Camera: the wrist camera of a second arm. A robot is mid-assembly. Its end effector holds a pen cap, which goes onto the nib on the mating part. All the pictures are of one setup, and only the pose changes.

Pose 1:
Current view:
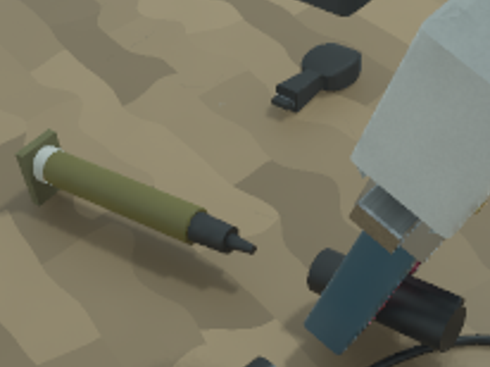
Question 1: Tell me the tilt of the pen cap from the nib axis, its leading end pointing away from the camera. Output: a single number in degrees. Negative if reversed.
+3
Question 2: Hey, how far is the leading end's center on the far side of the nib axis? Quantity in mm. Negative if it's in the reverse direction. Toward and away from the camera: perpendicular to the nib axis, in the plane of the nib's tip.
+1
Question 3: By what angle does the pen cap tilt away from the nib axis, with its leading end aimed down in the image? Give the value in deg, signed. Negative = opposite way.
-2
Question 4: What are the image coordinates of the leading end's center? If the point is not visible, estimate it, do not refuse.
[320, 269]
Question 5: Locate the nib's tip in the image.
[253, 250]
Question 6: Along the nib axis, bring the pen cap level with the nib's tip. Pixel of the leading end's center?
[257, 243]

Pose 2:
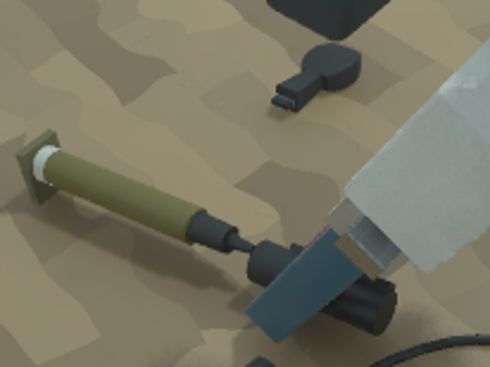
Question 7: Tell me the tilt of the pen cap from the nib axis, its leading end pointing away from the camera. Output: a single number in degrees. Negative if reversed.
0
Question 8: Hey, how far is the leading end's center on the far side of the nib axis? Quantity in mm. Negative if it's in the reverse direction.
+2
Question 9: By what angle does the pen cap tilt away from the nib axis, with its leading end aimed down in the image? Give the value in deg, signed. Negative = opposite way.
0
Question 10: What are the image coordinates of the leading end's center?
[259, 260]
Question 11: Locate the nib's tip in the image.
[253, 250]
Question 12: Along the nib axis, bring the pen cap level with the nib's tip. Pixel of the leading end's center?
[253, 258]
